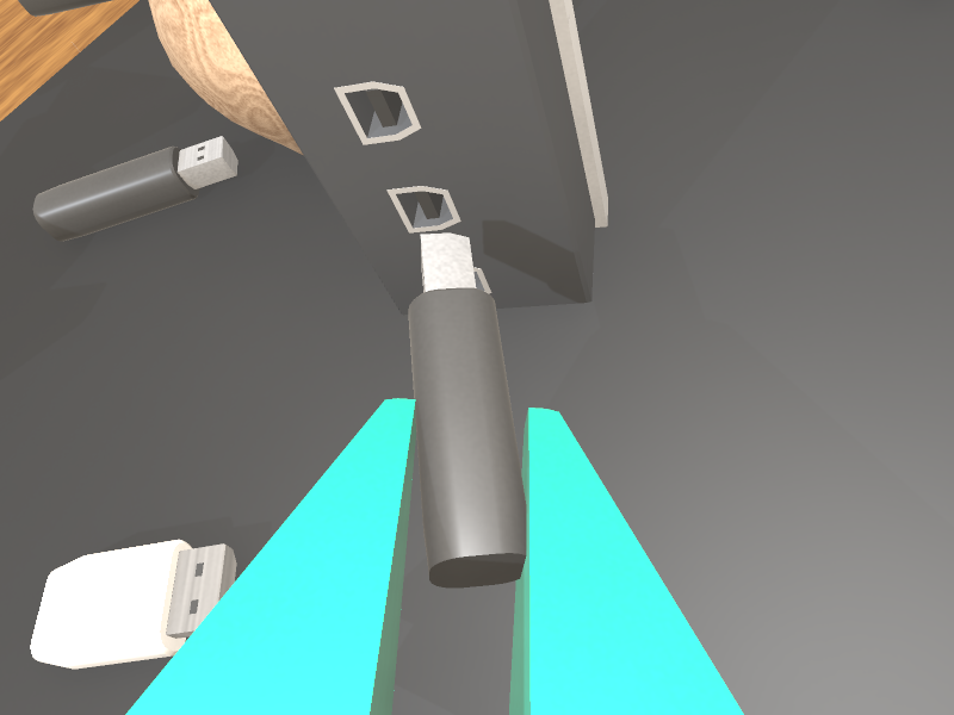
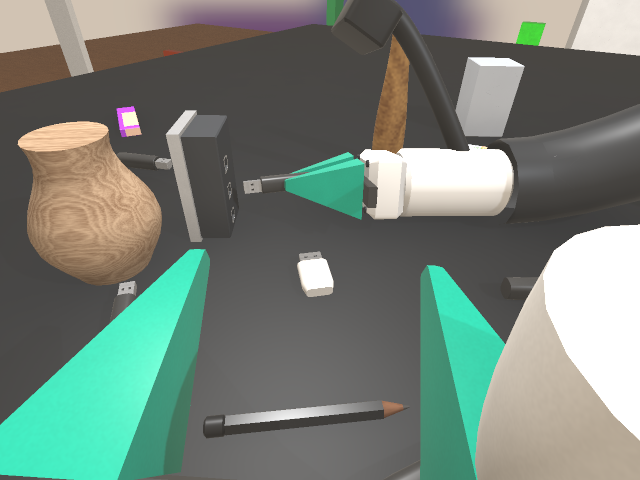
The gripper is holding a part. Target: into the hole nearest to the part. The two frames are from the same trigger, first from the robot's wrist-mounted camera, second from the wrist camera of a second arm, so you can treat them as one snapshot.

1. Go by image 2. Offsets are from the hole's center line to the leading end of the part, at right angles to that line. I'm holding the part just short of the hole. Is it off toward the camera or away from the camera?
It's off away from the camera.
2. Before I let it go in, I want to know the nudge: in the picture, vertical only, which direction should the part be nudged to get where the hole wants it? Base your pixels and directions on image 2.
Down
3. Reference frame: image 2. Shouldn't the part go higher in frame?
No
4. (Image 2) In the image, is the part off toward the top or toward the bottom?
Top
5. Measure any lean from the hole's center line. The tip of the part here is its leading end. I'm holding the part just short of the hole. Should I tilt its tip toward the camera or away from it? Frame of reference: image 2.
Away from the camera.
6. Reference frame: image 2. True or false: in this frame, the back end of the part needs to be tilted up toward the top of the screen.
False
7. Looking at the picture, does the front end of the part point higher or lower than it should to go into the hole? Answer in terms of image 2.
lower
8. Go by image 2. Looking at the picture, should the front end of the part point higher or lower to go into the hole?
higher
